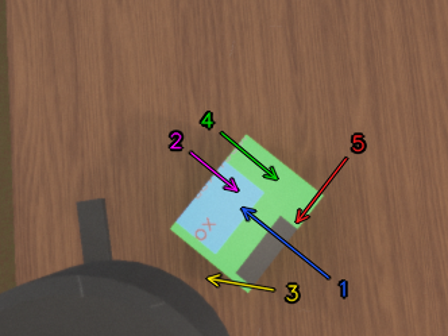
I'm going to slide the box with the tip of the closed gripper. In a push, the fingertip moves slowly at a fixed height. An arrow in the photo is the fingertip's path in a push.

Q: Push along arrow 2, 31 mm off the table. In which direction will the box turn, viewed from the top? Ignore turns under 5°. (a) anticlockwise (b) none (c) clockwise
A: c
